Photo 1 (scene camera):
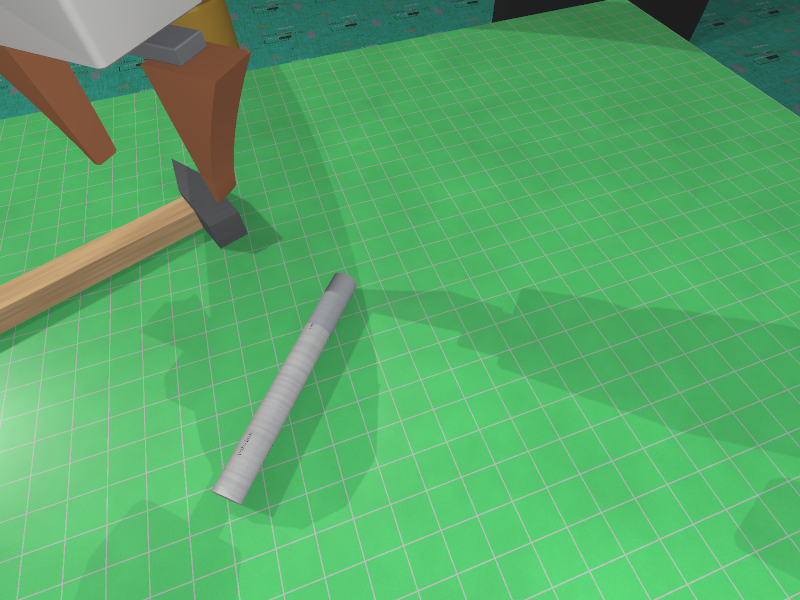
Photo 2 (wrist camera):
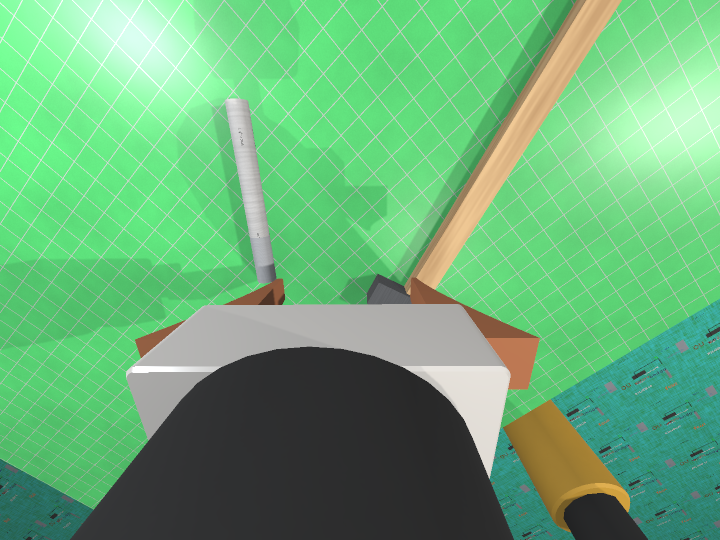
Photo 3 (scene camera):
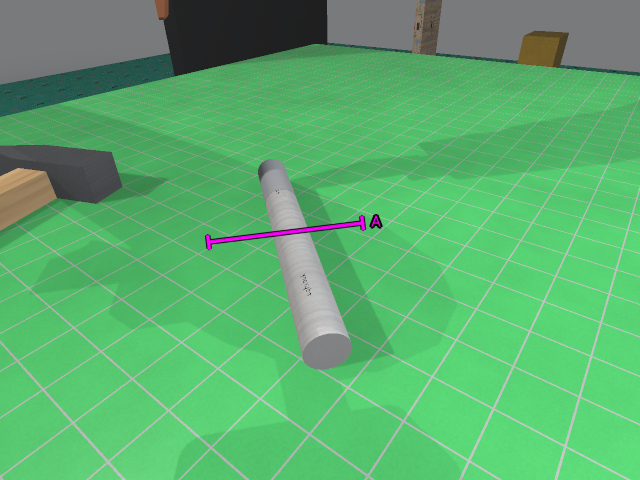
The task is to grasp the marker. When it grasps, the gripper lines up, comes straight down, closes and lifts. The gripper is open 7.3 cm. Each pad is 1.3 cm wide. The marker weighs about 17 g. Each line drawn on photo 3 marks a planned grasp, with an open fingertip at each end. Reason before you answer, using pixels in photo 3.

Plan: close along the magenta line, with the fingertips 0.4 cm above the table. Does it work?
Open fingertips: (208, 242) and (362, 223)
Way in: clear.
The fingers overlap it by 1.2 cm from their tips.
Width at the pads: 1.5 cm
Once gripped, the pads press on it head-on.
Weight: about 17 g
Center of mass: (291, 234), 0.8 cm horizontally from the middle of where it's gripped
The pads can hold that.
Answer: Yes.
